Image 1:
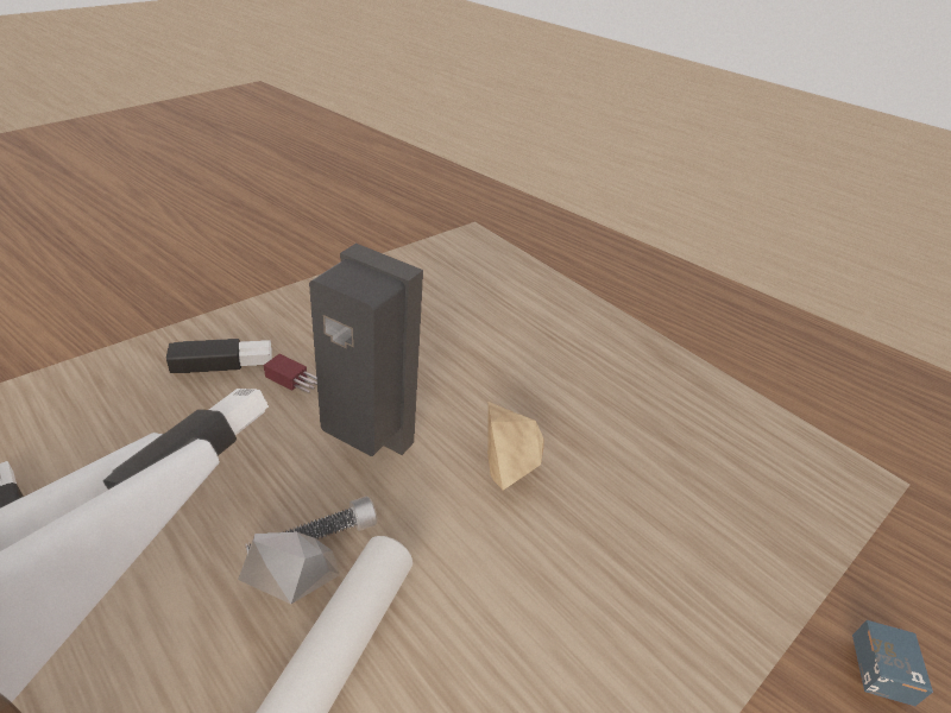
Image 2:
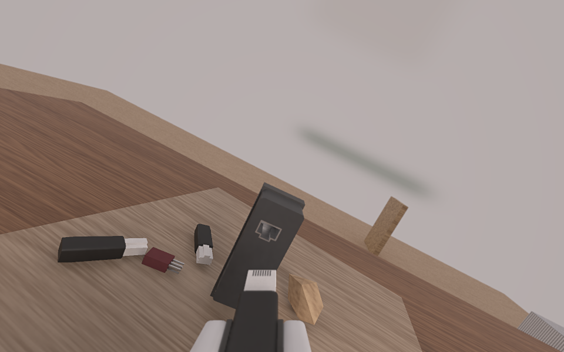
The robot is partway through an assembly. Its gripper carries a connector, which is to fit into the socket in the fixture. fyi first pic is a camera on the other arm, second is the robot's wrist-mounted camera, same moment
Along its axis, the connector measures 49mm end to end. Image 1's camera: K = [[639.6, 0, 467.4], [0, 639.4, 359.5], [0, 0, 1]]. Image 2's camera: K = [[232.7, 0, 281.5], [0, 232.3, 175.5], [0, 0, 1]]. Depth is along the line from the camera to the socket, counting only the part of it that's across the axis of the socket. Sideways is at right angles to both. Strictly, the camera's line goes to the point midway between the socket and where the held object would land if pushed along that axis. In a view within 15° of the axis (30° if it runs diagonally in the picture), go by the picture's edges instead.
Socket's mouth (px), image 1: (338, 331)
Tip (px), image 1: (253, 397)
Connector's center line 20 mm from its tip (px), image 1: (205, 434)
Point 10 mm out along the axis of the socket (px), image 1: (320, 344)
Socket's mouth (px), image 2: (268, 230)
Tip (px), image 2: (262, 276)
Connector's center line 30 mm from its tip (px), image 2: (254, 340)
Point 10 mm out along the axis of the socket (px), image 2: (267, 238)
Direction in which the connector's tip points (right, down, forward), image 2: [0.00, -0.22, 0.97]
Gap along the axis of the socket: 43 mm
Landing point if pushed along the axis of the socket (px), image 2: (267, 231)
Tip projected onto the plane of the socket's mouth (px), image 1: (338, 332)

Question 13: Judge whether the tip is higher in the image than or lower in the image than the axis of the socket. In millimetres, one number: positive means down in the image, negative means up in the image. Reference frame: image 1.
1

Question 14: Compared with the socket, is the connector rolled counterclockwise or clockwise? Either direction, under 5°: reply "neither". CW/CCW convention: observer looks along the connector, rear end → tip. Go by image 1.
Counterclockwise

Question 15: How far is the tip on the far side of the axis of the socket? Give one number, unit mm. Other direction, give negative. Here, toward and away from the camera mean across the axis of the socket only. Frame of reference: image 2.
1

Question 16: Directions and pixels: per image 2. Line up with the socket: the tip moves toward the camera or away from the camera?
Toward
